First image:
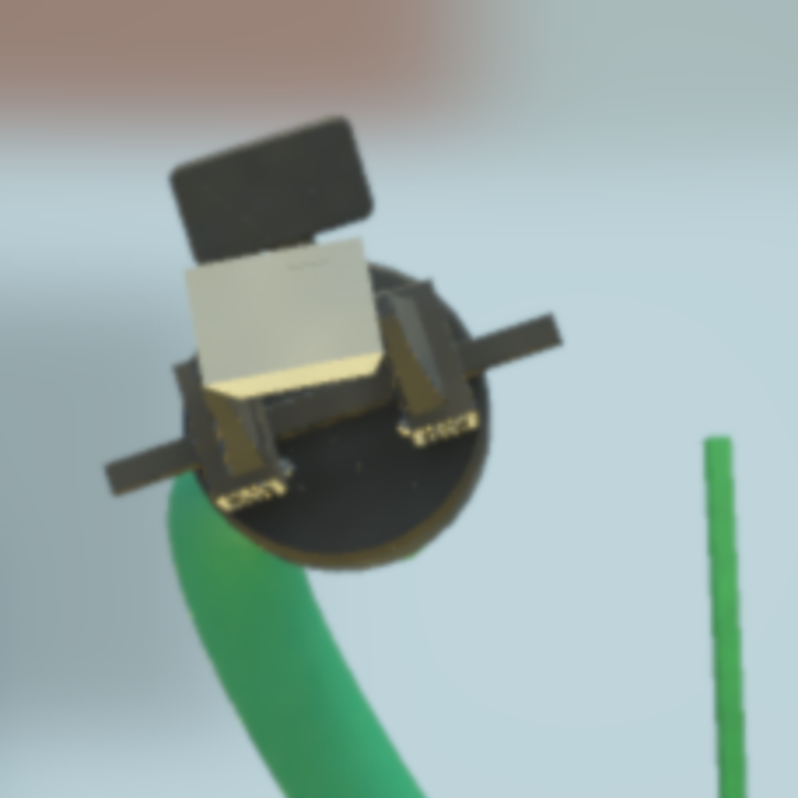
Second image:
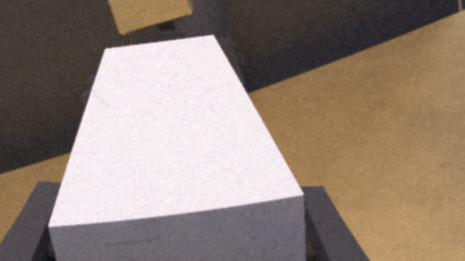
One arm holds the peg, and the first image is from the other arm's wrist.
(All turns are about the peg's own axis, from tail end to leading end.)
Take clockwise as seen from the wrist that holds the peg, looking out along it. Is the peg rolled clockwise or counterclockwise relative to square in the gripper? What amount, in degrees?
Counterclockwise, 8 degrees

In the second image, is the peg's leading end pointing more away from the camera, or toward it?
Away
